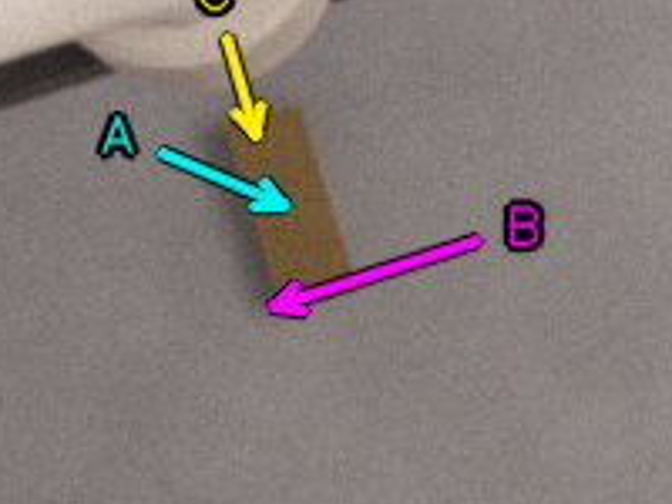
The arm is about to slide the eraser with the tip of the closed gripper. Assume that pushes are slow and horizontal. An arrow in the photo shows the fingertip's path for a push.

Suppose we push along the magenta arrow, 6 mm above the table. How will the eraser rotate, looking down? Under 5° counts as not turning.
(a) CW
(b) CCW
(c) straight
a
